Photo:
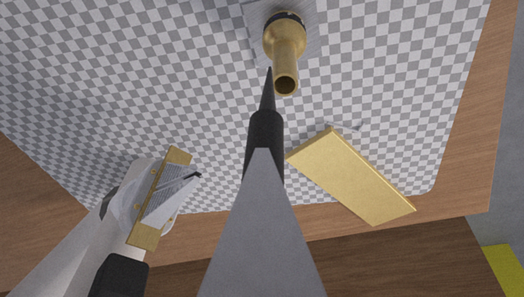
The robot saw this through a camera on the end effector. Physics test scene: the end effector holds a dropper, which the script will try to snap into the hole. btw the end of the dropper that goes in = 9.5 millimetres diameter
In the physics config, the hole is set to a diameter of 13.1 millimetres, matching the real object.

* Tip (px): (270, 67)
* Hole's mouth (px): (284, 85)
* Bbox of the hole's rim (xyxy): [274, 75, 295, 94]
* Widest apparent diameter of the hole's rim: 22 px
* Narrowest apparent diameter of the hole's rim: 19 px
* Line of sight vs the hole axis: 32°
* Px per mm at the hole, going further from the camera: 1.4
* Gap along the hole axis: 0.009 m
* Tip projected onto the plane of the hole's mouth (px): (270, 59)
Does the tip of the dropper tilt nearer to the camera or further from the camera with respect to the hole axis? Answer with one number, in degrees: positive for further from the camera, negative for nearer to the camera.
0
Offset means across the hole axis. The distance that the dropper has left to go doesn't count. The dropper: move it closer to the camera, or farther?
Farther
